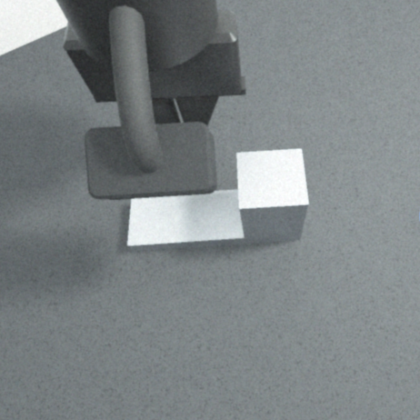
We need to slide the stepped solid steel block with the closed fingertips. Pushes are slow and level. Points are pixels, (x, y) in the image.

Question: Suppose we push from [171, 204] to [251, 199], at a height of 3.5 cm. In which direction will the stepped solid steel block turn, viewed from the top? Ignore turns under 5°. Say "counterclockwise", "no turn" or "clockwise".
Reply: no turn
